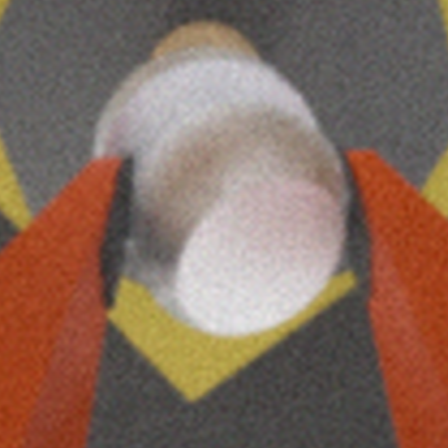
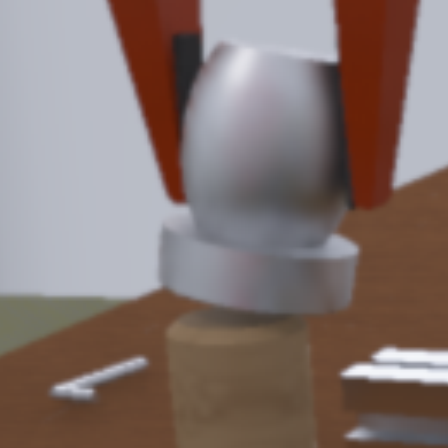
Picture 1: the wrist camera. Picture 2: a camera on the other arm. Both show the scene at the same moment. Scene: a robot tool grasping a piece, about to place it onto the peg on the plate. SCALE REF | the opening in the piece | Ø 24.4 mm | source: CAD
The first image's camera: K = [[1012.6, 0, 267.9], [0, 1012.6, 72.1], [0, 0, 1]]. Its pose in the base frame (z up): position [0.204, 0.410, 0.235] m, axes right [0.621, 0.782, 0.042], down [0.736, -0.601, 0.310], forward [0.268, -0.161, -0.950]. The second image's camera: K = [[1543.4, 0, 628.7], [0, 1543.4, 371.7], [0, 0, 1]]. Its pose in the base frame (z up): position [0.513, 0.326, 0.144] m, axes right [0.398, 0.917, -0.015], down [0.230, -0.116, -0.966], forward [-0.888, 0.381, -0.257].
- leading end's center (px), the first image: (202, 149)
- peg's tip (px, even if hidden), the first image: (199, 173)
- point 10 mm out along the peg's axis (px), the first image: (198, 200)
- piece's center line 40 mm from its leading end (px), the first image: (260, 253)
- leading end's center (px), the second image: (254, 290)
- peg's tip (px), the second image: (236, 316)
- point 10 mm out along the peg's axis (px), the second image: (231, 258)
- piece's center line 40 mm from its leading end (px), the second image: (285, 57)
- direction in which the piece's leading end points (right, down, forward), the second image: [-0.19, 0.95, 0.23]
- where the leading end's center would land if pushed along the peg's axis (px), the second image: (256, 309)
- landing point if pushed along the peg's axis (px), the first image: (203, 141)

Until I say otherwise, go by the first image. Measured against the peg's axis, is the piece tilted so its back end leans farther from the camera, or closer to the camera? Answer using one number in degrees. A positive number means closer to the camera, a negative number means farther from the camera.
5

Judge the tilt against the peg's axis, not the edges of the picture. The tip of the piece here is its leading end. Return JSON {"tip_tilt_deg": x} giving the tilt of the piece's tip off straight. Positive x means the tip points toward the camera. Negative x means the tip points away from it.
{"tip_tilt_deg": -5}

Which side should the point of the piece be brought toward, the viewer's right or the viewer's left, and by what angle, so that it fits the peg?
The viewer's right, 11°

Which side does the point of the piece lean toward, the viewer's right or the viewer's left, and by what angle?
The viewer's left, 11°

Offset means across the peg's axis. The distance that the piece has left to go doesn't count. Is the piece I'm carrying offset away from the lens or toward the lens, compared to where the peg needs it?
It's offset toward the lens.

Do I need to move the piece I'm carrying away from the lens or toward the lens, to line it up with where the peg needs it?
I need to move it away from the lens.

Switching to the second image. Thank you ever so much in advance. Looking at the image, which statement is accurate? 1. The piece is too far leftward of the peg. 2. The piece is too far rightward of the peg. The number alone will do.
2

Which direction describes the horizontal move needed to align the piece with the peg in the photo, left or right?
Left
